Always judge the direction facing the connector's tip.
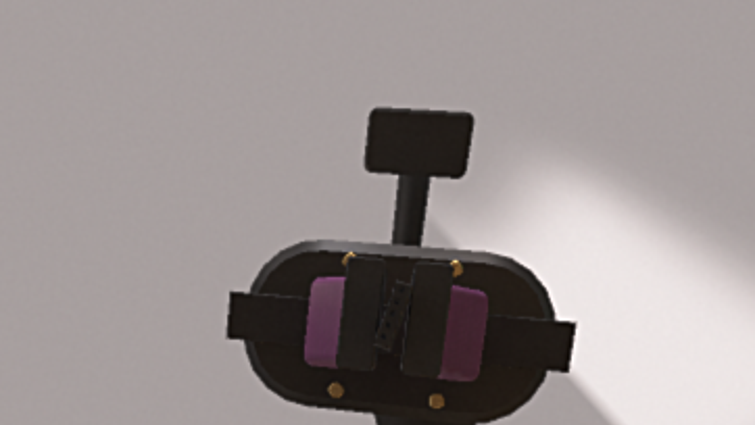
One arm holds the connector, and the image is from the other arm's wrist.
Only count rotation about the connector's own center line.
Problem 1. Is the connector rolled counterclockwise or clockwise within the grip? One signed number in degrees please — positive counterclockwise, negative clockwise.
-13.9
